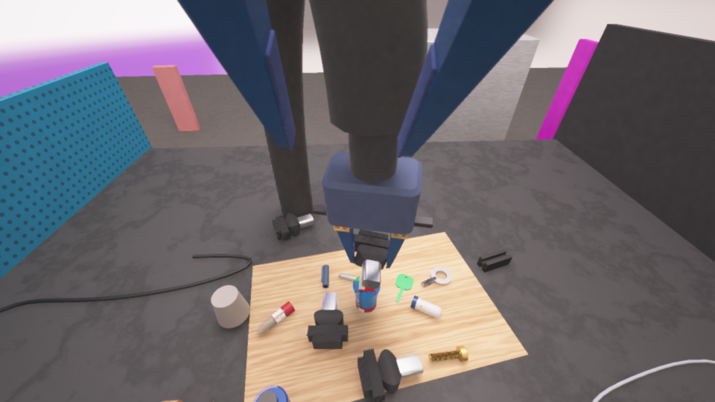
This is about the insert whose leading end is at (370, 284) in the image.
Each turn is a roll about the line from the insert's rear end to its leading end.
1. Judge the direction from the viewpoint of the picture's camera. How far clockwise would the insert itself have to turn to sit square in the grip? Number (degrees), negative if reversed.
-12
